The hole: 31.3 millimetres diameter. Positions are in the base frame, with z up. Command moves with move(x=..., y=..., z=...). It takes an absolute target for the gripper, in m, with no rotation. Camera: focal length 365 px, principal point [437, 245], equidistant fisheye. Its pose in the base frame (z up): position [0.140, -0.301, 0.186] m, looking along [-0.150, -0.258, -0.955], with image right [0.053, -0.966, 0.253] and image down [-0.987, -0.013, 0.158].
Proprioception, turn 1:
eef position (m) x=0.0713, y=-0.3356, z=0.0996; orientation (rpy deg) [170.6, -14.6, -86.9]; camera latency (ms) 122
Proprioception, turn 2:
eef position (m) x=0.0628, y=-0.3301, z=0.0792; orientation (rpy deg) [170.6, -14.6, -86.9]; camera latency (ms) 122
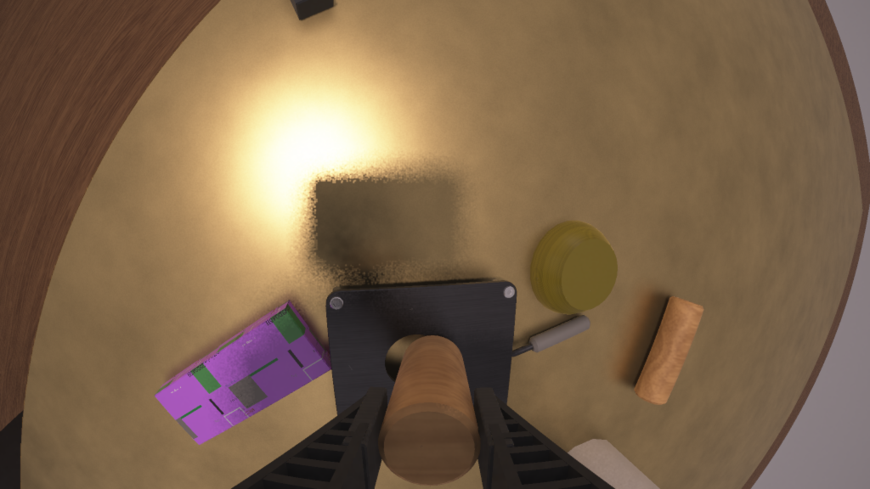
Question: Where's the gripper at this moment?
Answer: x=0.0628, y=-0.3301, z=0.0792
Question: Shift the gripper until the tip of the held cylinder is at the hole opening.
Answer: move(x=0.0621, y=-0.3216, z=0.0750)
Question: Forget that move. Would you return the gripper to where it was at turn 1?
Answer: move(x=0.0713, y=-0.3356, z=0.0996)
